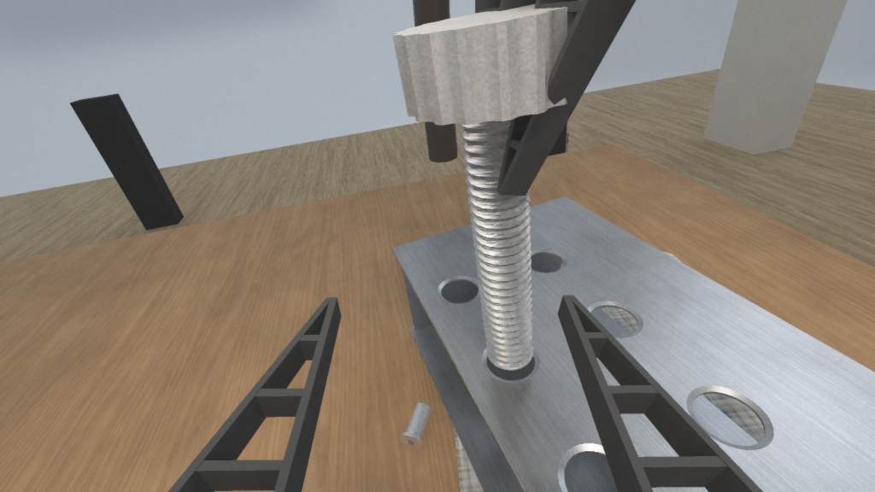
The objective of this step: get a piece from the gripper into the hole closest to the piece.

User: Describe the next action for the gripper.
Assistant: It's lined up and straight, so slide it straight in.
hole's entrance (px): [510, 359]
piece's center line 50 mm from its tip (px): [503, 259]
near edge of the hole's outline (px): [510, 379]
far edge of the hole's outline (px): [510, 341]
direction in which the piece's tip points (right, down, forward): [0.16, 0.83, 0.54]
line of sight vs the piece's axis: 40 degrees
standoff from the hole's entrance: 4.3 mm
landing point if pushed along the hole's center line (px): [509, 359]
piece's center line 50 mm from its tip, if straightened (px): [507, 257]
